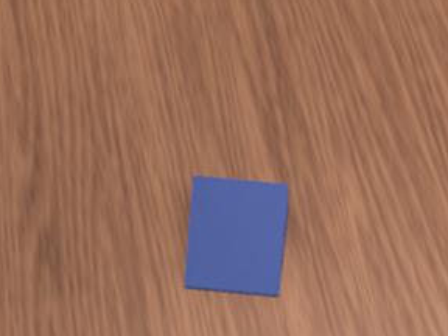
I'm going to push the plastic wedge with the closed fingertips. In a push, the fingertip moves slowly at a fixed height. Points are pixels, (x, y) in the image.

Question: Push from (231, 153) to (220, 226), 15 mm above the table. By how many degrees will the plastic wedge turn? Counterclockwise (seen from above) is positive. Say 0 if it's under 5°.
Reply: 26
